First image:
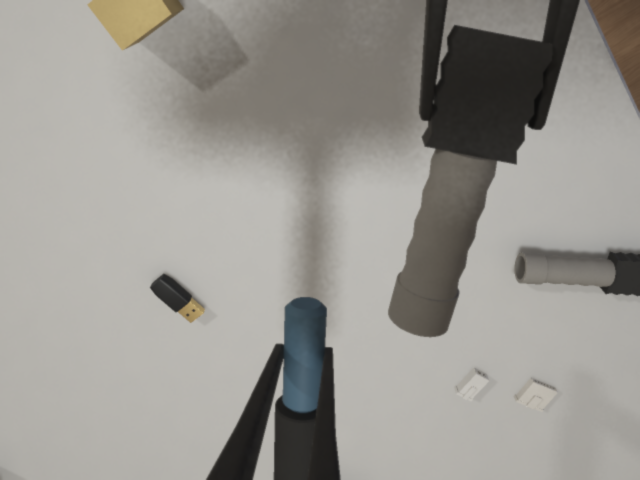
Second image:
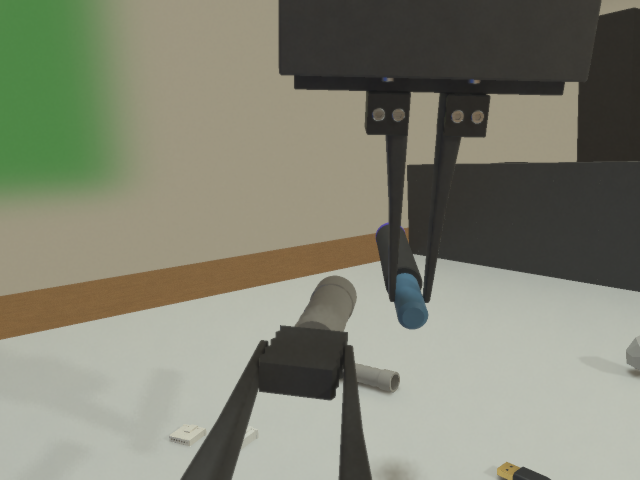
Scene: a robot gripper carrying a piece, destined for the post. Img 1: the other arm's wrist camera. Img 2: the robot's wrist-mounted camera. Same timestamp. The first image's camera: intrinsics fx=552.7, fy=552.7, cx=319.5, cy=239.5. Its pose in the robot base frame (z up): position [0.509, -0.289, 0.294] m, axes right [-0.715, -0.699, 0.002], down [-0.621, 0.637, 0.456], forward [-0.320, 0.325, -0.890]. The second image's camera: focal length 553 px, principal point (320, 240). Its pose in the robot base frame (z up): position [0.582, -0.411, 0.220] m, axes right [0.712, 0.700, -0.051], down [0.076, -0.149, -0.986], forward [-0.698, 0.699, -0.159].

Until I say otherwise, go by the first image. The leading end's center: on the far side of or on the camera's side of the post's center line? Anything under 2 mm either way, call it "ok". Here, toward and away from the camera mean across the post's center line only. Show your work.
The first image: leading end at (417, 319), post at (306, 303)
The second image: leading end at (335, 295), post at (413, 317)
Let g be the gap along the axis, d the offset away from the first image's camera, and s the offset to the right in the first image
s ≈ 35.1 mm
In the first image it looks -3.9 mm out along the axis: 0.91 g + 0.42 d - 0.05 s = -3.9
In the second image it looks -17.5 mm out along the axis: 0.45 g + 0.84 d - 0.3 s = -17.5
Solving: g = 2.0 mm, d = -9.3 mm
Answer: camera's side
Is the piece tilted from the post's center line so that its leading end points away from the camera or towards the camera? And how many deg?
away, 5 degrees
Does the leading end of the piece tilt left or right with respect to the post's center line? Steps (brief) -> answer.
Leading end at (417, 319)
50 mm back along its center line: (464, 162)
If it were straight, that would be at (435, 154)
The difference has a component of 27.2 px right
At about 3.76 px/mm, that's 27.2 / 3.76 = 7.2 mm
Its rear end leans asin(7.2 / 50) = 8° that way, so its leading end points left
Answer: left
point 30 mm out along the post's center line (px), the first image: (309, 213)
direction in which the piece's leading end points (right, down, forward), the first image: [-0.17, 0.90, 0.41]
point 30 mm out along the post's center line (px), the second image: (422, 351)
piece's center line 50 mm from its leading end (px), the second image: (314, 339)
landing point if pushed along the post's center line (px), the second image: (335, 294)
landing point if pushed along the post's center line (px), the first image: (417, 324)
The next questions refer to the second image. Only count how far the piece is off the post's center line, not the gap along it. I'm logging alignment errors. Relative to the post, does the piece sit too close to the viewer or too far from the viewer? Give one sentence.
It sits too close to the viewer.
